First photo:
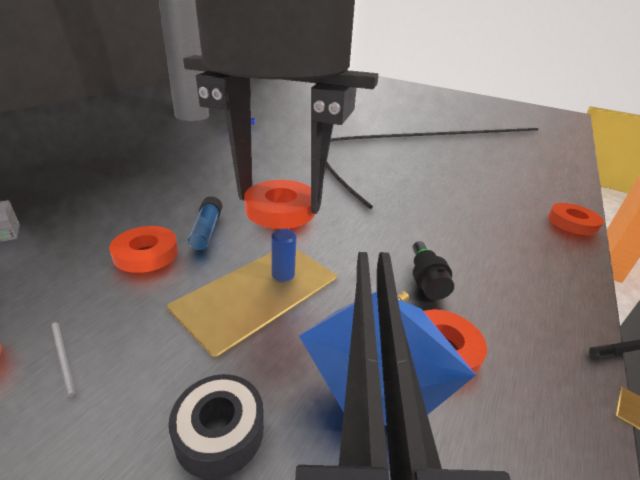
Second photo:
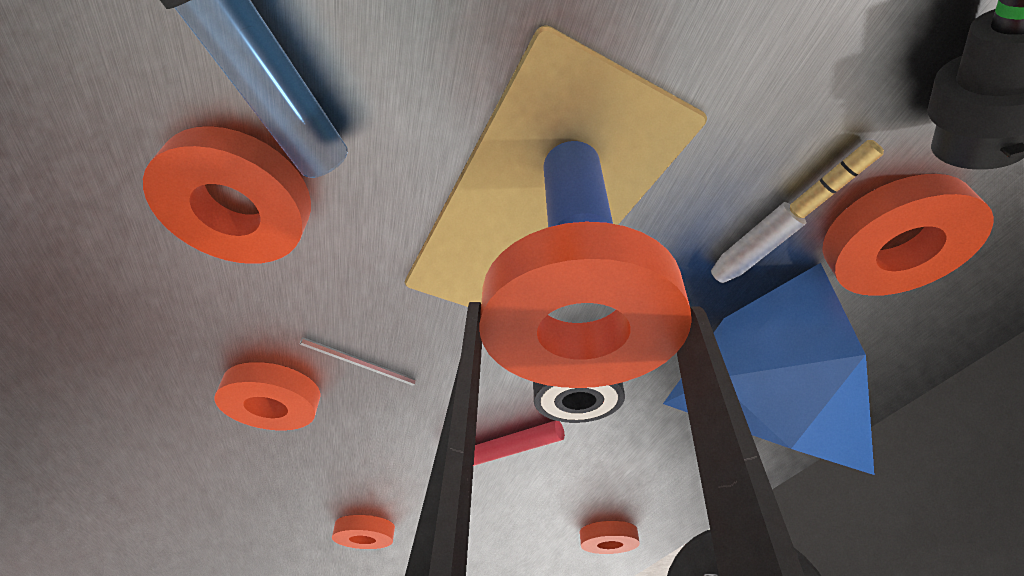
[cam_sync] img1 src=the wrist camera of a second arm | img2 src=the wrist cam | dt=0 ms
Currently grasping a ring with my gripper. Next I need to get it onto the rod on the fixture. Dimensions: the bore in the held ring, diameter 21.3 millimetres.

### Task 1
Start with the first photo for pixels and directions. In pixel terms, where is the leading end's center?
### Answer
[281, 210]
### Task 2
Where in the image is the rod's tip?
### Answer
[284, 234]
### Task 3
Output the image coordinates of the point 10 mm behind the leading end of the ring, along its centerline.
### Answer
[281, 196]
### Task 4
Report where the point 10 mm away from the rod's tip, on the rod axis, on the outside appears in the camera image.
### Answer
[284, 222]
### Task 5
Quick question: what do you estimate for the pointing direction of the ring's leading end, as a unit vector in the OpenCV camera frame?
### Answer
[-0.04, 0.83, 0.56]
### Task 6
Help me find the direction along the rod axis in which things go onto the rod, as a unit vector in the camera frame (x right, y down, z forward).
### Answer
[-0.07, 0.83, 0.56]
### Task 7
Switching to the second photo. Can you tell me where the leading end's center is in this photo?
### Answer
[580, 295]
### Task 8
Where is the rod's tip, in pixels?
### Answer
[582, 242]
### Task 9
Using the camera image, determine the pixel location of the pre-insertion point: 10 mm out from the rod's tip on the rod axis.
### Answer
[586, 269]
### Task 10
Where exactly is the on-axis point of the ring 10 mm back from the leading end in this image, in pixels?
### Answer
[582, 328]
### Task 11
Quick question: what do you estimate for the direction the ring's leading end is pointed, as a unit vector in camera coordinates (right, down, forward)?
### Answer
[0.03, -0.74, 0.67]
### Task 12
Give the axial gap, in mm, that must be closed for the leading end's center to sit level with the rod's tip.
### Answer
19 mm
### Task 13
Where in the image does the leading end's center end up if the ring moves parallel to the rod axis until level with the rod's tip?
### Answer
[573, 243]
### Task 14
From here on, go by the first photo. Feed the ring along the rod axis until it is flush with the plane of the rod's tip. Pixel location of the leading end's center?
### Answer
[280, 233]
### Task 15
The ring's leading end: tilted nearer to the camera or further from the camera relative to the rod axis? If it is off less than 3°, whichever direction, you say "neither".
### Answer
neither
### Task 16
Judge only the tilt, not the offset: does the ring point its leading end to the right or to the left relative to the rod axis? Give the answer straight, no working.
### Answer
Right
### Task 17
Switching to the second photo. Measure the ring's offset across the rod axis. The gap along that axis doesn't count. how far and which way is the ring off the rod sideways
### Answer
2 mm left
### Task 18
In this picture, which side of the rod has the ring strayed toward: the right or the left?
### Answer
It has strayed toward the left.
